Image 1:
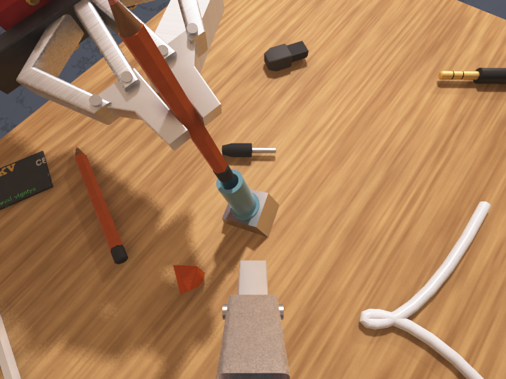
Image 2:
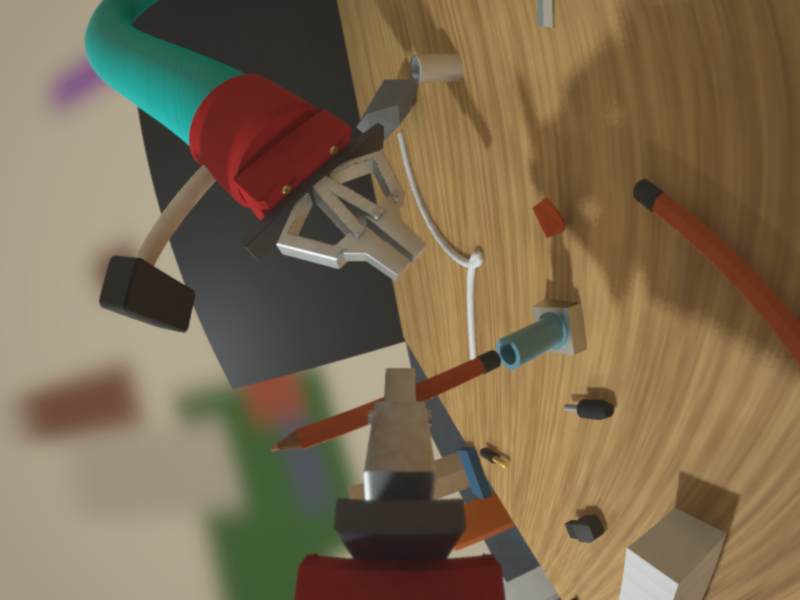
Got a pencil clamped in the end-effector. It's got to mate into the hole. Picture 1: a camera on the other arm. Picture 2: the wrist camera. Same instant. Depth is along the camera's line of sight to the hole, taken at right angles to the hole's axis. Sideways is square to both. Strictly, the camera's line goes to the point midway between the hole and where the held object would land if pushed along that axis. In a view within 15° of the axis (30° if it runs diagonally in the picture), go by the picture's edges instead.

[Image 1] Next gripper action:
It's lined up and straight, so push it straight in.
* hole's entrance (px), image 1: (229, 181)
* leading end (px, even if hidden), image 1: (226, 176)
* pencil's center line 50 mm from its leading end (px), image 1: (187, 116)
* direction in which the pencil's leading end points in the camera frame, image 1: [0.25, 0.45, 0.86]
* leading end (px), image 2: (496, 358)
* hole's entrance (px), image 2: (507, 353)
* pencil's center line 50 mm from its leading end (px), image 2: (397, 402)
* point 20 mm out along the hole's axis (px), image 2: (474, 370)
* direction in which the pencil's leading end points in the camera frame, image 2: [0.88, -0.27, 0.39]
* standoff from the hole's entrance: 6.6 mm
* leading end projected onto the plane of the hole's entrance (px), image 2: (506, 352)
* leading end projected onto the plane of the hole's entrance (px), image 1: (229, 182)
